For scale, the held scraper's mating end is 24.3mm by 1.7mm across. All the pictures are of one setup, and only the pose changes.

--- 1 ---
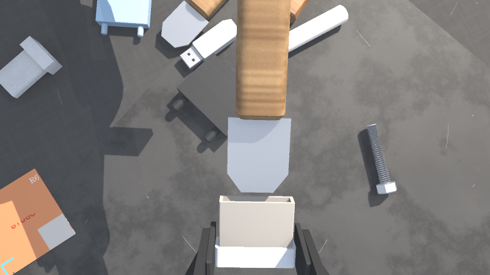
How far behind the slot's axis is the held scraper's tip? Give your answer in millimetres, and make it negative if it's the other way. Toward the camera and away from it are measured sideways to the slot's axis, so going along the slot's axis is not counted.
0.0
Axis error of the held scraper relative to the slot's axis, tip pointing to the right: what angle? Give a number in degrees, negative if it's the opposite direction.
0
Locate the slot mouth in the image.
[256, 199]
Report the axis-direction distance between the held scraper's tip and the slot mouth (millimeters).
3.1 mm

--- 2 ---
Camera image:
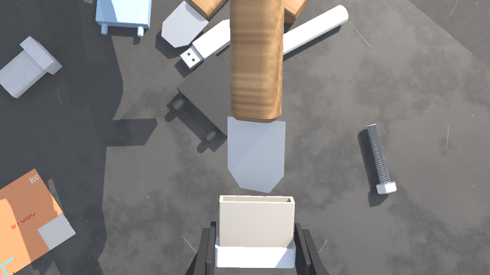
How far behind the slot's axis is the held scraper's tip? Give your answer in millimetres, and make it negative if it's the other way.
5.0
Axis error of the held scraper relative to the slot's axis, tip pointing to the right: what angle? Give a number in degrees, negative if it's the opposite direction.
1
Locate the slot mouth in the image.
[256, 199]
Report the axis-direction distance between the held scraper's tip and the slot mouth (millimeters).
2.1 mm

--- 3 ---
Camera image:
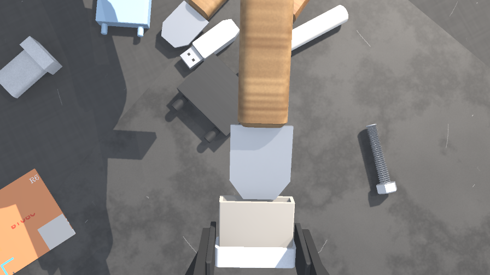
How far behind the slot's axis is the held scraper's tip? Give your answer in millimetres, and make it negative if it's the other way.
0.1
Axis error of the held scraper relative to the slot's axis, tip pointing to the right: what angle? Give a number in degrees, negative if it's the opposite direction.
0
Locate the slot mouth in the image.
[256, 199]
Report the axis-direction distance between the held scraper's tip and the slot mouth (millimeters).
0.2 mm

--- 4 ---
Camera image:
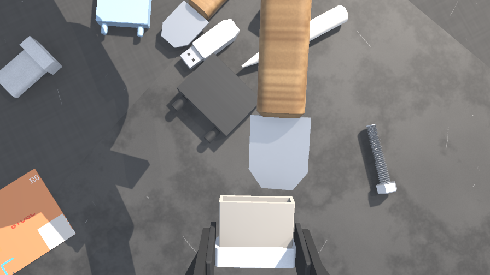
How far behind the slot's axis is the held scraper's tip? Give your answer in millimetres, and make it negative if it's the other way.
5.6
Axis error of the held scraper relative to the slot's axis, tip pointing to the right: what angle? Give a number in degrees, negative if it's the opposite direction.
0
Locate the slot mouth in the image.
[256, 199]
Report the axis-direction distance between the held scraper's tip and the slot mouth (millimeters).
2.9 mm

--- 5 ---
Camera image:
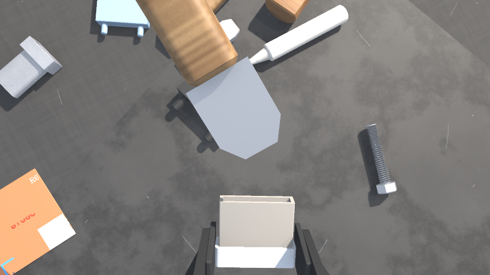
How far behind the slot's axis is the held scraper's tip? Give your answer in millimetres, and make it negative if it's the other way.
-15.1
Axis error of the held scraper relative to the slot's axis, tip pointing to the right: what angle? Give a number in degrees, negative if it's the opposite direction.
32
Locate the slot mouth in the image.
[256, 199]
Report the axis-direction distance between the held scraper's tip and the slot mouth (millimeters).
24.5 mm

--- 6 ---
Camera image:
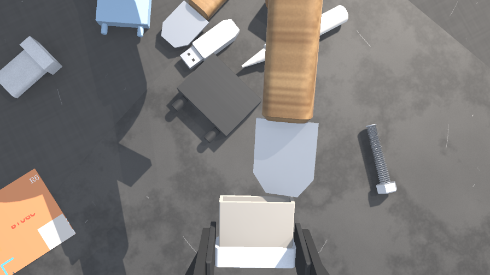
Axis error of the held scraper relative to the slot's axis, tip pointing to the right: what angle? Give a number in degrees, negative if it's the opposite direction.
-1
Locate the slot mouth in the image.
[256, 199]
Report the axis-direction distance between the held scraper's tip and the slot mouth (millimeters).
2.2 mm
